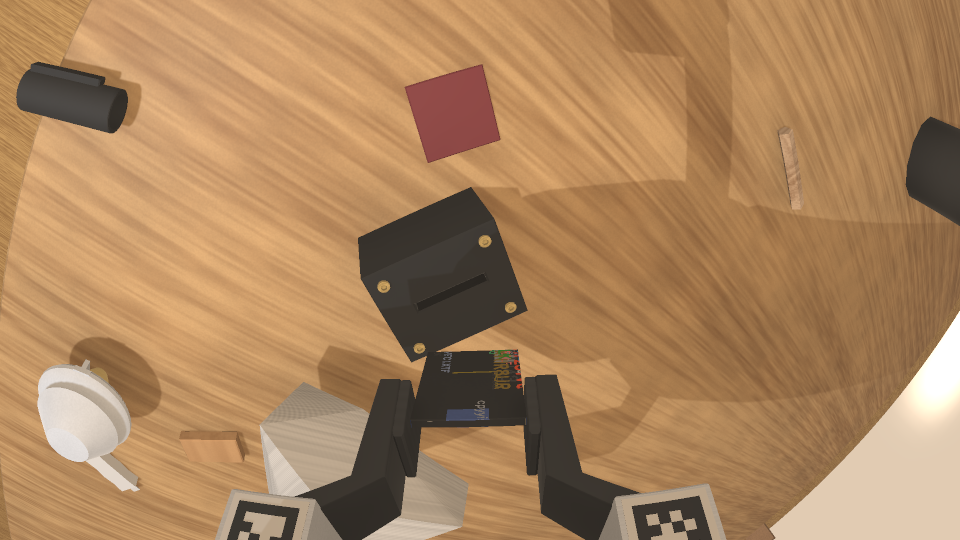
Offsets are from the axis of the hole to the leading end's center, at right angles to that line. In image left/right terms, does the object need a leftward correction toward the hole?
No
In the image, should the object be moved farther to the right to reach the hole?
Yes
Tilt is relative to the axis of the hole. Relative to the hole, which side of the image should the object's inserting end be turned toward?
Left
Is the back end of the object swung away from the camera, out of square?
No
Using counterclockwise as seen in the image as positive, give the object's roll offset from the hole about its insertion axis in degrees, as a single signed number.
-18
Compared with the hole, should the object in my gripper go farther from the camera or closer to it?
It should go farther from the camera.
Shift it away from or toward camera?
Away
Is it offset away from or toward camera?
Toward
